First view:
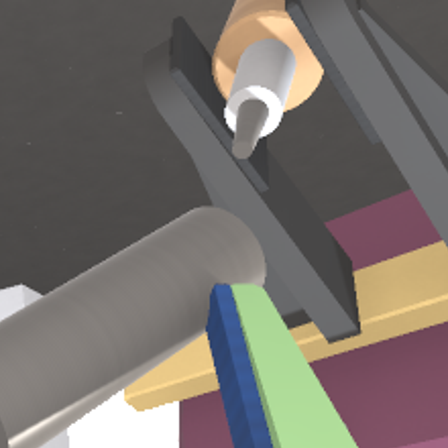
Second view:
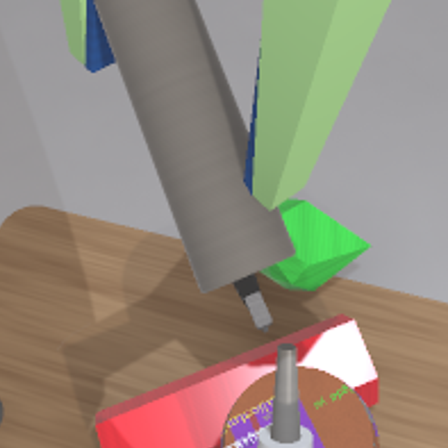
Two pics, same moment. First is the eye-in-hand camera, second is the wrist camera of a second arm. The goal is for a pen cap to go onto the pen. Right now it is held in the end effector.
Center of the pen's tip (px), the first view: (242, 150)
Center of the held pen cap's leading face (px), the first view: (220, 255)
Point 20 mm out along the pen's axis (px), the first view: (216, 239)
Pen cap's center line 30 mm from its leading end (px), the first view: (18, 384)
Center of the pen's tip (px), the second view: (287, 346)
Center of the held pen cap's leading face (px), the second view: (249, 274)
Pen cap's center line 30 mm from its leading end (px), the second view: (157, 33)
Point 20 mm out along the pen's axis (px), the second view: (290, 178)
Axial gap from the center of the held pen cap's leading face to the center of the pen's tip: 10.6 mm
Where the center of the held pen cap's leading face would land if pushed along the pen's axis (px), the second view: (247, 367)
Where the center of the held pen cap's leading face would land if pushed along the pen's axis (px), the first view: (232, 209)
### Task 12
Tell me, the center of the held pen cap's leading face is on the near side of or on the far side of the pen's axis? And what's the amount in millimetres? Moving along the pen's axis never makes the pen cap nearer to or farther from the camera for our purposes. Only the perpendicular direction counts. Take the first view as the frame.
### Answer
Far side, 7.6 mm
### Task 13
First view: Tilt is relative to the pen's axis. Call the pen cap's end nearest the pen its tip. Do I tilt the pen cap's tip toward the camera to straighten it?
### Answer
No.
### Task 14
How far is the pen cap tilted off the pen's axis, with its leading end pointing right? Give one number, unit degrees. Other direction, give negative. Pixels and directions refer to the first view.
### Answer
28
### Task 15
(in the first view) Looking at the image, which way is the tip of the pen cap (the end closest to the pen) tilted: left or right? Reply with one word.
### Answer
right
